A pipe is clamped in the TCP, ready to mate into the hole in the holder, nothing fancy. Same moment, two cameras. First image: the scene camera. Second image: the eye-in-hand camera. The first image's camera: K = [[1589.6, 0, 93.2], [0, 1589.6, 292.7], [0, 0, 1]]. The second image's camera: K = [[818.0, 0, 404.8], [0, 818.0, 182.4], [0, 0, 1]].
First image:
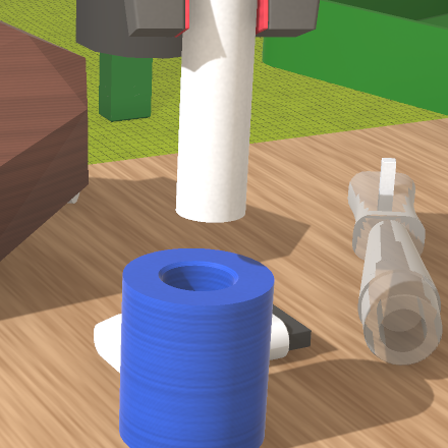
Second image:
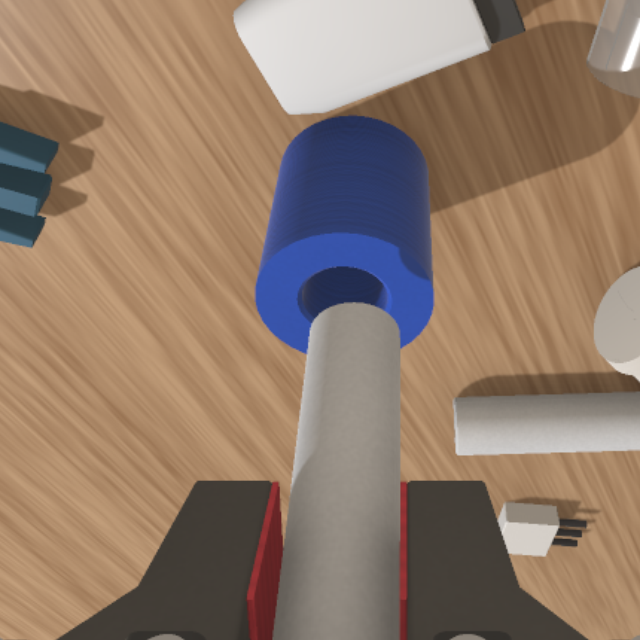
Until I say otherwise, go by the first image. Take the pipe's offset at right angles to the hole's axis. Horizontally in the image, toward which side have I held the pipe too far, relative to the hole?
The right.
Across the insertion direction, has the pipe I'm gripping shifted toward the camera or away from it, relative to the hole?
It has shifted away from the camera.
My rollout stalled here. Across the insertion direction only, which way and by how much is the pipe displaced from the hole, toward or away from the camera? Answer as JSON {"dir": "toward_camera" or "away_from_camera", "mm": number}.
{"dir": "away_from_camera", "mm": 4.8}
